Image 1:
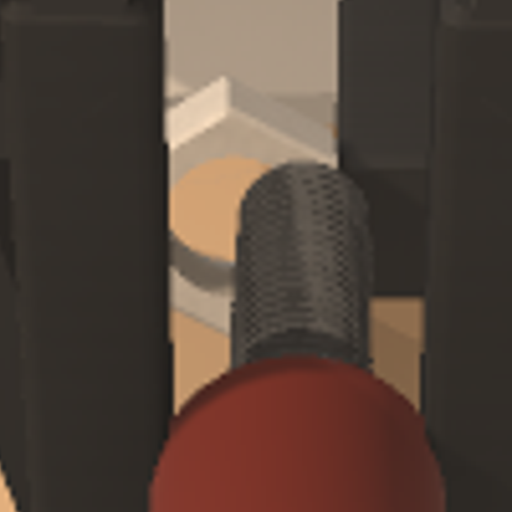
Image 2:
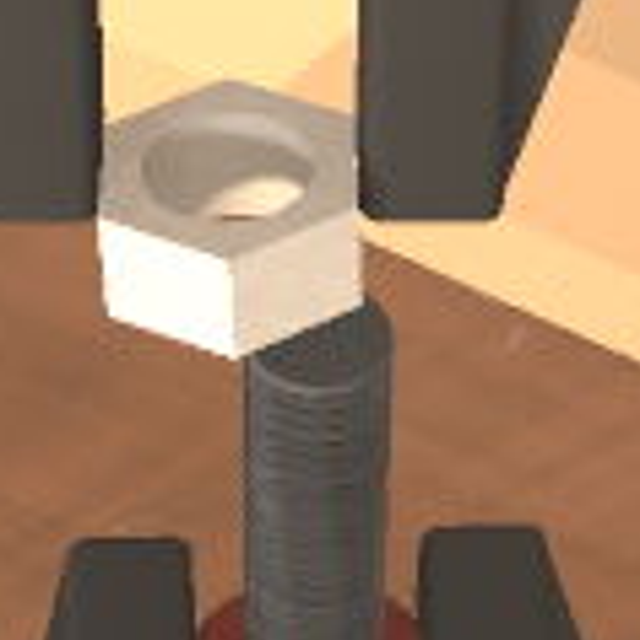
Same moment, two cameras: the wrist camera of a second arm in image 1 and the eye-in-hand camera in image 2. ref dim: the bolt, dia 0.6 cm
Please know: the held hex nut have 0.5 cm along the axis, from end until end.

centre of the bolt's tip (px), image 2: (318, 334)
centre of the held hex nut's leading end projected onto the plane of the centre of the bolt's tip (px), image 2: (235, 306)
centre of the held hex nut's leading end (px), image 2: (235, 268)
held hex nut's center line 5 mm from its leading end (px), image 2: (228, 168)
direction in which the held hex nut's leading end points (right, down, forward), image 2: [0.03, 0.74, 0.68]
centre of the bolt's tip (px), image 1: (303, 219)
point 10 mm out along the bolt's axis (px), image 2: (322, 157)
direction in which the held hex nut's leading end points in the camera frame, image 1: [0.06, 0.47, -0.88]
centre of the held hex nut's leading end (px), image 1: (233, 227)
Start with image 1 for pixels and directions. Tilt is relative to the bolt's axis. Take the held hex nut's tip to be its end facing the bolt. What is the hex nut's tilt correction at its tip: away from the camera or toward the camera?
The tip needs 8° away from the camera.
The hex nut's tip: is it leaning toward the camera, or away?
toward
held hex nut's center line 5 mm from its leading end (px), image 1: (230, 193)
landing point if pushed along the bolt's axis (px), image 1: (232, 249)
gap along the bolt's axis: 2.2 mm
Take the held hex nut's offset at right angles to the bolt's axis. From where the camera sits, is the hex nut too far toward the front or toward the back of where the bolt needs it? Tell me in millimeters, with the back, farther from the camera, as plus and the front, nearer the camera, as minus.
+1.6 mm
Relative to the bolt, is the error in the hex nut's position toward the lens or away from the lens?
Away from the lens
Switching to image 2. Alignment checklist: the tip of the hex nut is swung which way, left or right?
right
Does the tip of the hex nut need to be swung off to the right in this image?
No.
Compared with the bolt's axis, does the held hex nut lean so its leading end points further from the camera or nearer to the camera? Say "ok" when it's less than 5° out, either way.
nearer
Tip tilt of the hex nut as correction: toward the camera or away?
As correction, the tip should be tilted 8° away from the camera.
